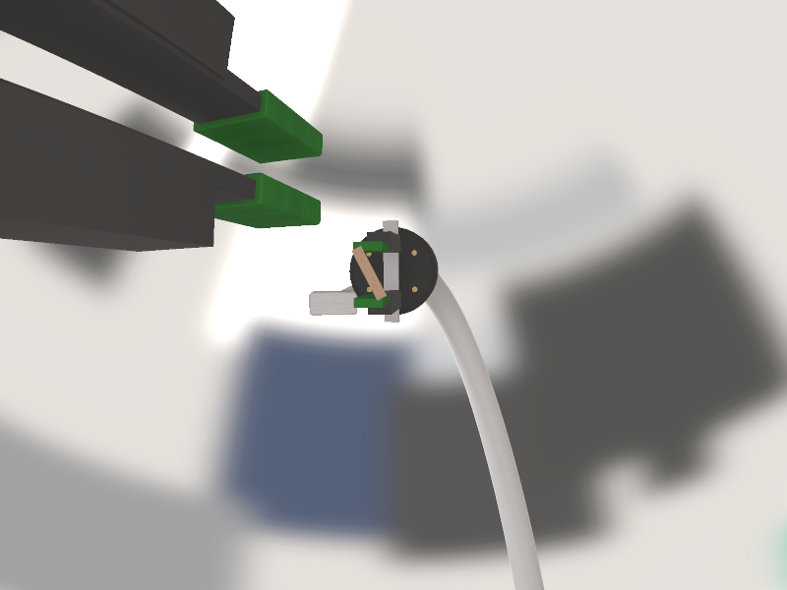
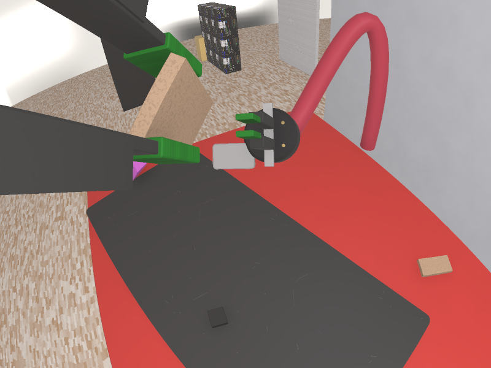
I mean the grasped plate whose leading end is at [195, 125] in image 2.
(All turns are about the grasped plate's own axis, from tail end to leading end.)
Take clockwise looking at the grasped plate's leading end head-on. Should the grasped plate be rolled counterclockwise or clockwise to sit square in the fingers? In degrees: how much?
Clockwise, 27 degrees
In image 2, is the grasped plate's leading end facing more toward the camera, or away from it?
Away
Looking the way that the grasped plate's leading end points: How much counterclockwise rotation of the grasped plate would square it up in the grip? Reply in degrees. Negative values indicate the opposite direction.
+27
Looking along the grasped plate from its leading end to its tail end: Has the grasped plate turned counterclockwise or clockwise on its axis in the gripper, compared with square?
Counterclockwise
